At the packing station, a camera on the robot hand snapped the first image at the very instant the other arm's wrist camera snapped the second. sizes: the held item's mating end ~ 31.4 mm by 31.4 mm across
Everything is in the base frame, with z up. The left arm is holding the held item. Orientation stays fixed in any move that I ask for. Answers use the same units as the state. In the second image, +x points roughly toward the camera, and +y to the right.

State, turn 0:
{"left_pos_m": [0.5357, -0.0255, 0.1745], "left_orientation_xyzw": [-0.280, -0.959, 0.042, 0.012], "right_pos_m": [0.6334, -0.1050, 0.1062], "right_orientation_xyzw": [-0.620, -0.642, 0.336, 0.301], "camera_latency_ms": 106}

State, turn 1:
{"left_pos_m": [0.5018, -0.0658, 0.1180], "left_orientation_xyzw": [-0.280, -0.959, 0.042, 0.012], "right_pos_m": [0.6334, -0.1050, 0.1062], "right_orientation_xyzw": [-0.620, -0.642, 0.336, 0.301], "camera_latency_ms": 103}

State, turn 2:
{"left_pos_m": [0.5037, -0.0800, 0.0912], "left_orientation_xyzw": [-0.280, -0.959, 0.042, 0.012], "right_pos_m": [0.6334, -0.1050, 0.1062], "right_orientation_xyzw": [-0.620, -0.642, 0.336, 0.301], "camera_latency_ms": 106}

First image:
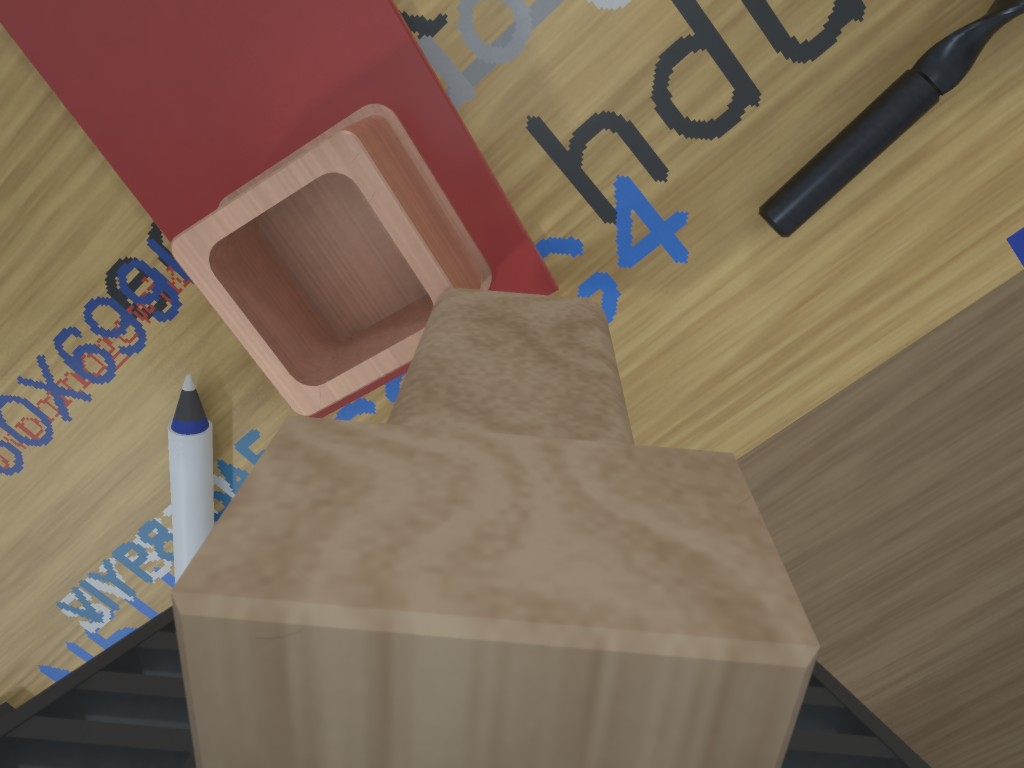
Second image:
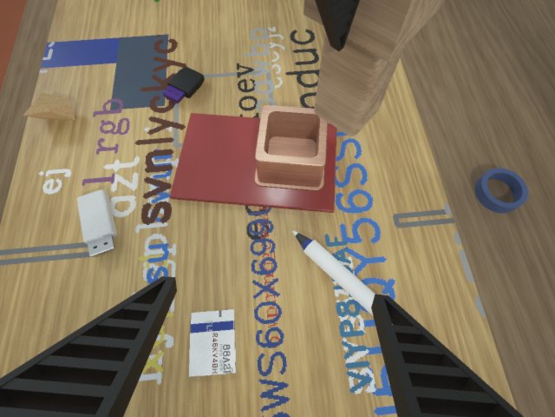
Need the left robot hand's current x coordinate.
0.5037 m
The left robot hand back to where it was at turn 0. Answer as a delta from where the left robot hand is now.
[0.0320, 0.0545, 0.0833]
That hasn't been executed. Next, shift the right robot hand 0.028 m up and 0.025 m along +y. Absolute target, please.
[0.6334, -0.0800, 0.1342]
